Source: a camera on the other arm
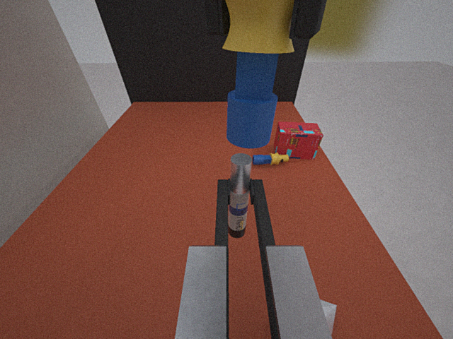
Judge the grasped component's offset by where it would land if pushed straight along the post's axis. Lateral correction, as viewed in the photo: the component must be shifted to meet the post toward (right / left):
Left
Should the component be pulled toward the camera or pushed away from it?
pushed
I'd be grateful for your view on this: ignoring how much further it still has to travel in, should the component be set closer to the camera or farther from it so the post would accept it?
farther
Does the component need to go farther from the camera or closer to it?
Farther from the camera, by 4.2 mm.
